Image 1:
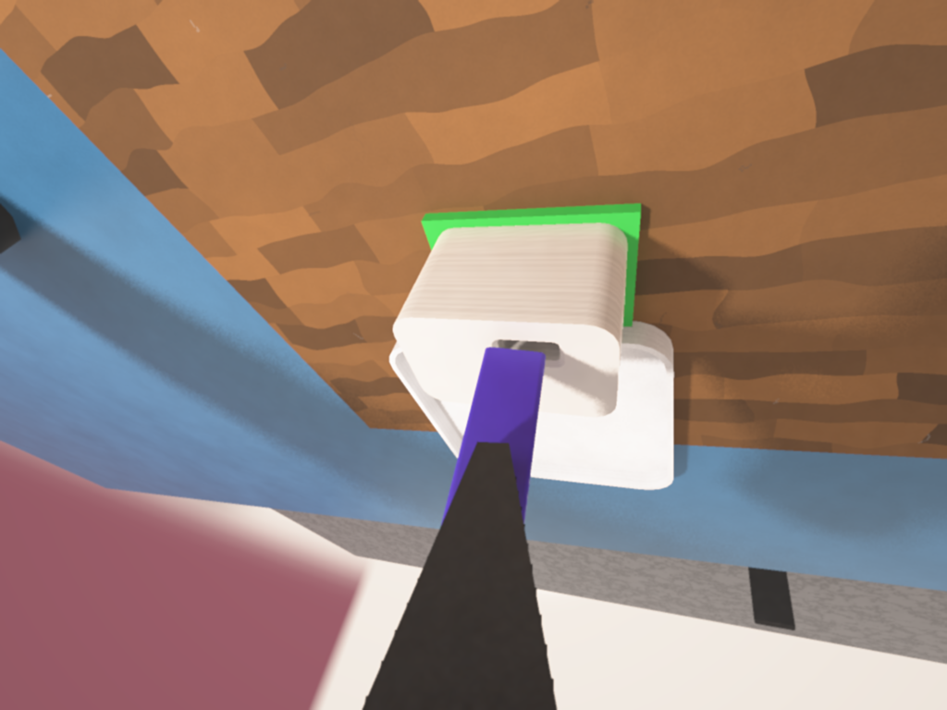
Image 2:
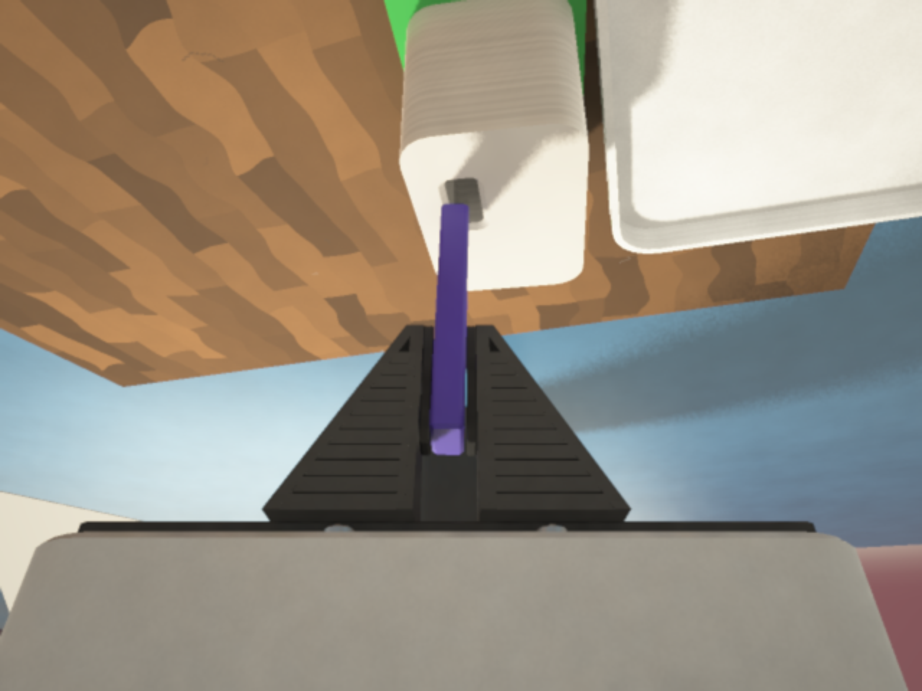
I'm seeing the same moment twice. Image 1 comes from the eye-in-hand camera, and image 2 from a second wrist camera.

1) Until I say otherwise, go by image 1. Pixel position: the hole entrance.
(527, 353)
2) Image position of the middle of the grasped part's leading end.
(515, 355)
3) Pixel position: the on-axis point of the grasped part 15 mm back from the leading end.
(506, 401)
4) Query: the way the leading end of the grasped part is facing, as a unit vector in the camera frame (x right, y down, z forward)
[0.20, -0.75, 0.63]
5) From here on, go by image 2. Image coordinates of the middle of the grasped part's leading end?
(455, 224)
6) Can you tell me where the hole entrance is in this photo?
(464, 206)
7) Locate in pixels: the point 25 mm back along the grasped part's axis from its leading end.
(452, 308)
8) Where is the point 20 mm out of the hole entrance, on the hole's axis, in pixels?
(465, 274)
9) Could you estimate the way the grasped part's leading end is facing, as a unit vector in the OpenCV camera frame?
[0.02, -0.87, 0.49]
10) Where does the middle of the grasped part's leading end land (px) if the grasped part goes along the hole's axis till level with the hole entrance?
(455, 213)
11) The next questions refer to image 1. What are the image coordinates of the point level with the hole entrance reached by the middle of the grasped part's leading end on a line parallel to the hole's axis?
(517, 346)
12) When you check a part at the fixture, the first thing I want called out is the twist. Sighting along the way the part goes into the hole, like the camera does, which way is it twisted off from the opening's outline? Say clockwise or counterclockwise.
clockwise
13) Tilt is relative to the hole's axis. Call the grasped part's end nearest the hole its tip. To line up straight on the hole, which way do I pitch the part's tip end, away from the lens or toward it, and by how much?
Toward the lens, 2°
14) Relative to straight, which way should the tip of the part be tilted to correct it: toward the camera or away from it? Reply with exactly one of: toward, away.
toward
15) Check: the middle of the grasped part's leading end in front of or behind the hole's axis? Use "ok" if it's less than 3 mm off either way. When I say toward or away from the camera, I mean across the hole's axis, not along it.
ok
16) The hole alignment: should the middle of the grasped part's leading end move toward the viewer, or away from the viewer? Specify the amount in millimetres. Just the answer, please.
2 mm away
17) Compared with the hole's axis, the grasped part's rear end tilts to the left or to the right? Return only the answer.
right
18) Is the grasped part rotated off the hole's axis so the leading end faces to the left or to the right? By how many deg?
3 deg left
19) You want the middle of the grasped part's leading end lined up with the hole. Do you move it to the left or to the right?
right
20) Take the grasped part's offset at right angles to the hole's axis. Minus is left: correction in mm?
3 mm
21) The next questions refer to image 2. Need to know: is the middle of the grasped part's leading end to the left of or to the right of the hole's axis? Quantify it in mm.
2 mm left
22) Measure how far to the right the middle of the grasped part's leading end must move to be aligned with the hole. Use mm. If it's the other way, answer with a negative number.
+2
